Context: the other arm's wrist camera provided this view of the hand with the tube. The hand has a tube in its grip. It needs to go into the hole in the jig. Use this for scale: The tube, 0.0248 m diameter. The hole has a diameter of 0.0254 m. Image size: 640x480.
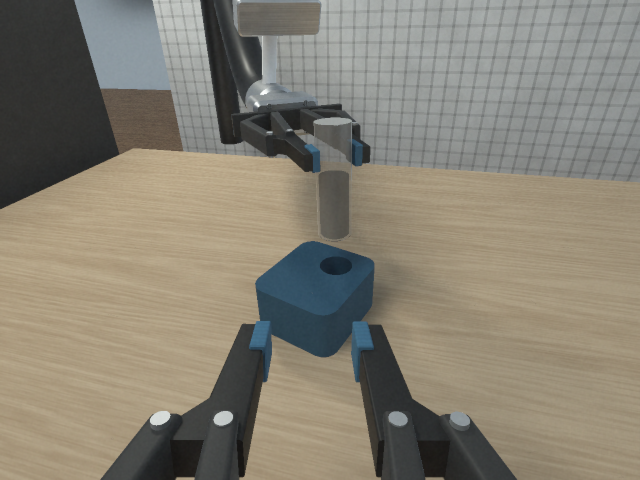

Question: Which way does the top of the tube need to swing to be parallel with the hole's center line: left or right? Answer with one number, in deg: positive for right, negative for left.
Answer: 1
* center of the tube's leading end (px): (334, 234)
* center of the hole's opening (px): (335, 265)
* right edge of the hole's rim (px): (352, 265)
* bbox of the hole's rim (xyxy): [319, 256, 352, 275]
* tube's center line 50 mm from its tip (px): (333, 169)
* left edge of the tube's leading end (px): (319, 234)
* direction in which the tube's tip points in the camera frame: [0.04, 0.89, 0.46]
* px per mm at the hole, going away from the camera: 0.7
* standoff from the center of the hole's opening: 28.6 mm
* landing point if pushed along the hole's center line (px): (334, 265)
